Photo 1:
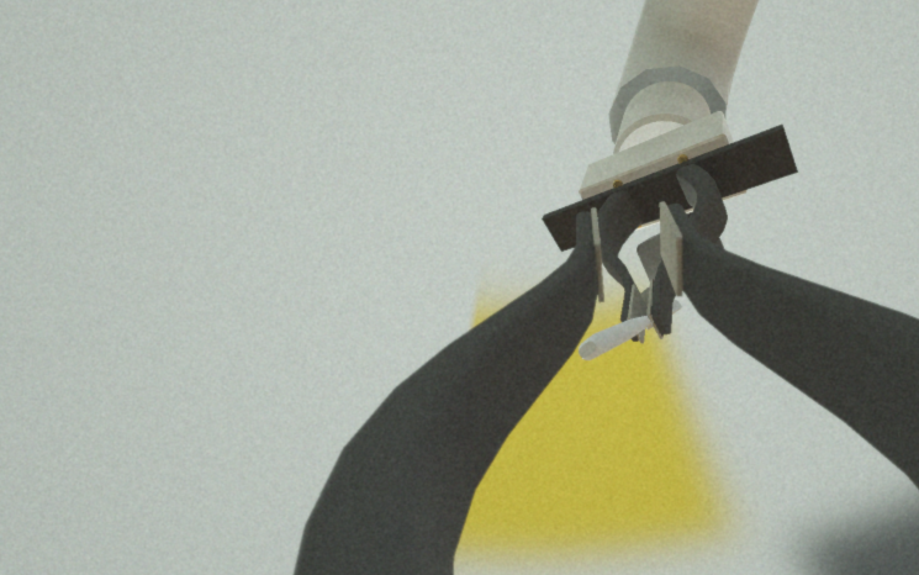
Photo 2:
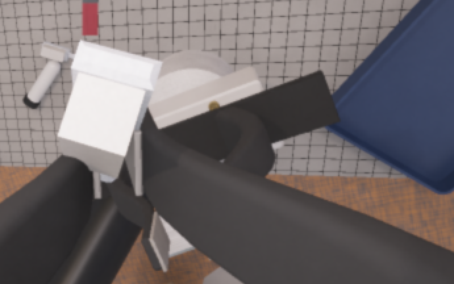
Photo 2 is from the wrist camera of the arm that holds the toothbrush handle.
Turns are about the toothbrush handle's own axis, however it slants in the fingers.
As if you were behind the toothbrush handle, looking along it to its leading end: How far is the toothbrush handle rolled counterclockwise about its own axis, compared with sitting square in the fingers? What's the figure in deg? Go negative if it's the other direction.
-22
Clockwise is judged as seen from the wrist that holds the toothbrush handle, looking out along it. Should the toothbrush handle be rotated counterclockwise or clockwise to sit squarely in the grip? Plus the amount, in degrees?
counterclockwise, 22°
